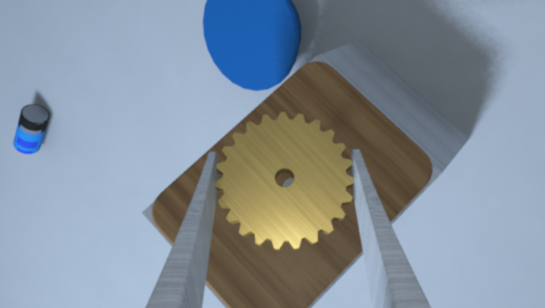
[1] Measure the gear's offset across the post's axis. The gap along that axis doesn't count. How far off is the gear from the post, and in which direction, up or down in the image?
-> 1.4 mm up
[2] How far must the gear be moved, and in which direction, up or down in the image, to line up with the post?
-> 1.4 mm down
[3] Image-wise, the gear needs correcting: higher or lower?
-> Lower
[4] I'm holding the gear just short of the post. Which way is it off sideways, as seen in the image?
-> Left.
